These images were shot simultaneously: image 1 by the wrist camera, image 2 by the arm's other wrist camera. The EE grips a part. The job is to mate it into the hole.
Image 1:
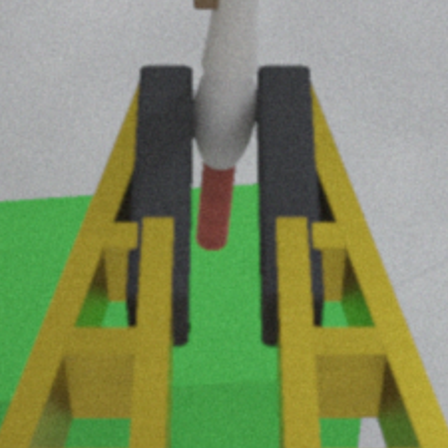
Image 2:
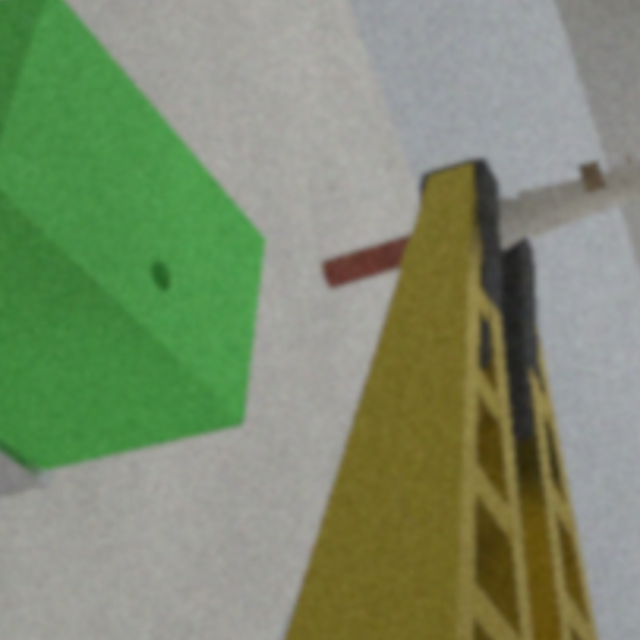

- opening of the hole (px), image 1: [175, 327]
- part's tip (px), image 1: [211, 240]
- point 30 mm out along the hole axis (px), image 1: [168, 175]
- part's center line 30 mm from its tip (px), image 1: [232, 32]
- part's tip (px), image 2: [326, 275]
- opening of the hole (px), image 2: [161, 275]
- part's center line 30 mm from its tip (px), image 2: [557, 205]
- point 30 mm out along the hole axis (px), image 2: [374, 217]
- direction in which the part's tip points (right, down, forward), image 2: [-0.95, 0.29, 0.11]
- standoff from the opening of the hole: 21.4 mm
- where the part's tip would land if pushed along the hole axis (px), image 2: [177, 314]
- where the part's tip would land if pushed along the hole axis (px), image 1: [212, 344]
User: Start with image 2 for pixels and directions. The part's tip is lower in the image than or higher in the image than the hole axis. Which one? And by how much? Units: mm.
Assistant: lower, 5.3 mm
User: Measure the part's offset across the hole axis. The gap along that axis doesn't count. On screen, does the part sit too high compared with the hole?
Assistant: No
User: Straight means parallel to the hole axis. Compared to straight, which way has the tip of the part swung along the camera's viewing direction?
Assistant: Toward the camera
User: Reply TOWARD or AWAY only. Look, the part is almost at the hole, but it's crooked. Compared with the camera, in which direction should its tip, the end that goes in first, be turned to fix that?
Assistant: AWAY
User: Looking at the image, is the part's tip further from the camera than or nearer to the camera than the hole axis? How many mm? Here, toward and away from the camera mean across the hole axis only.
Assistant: further, 1.5 mm
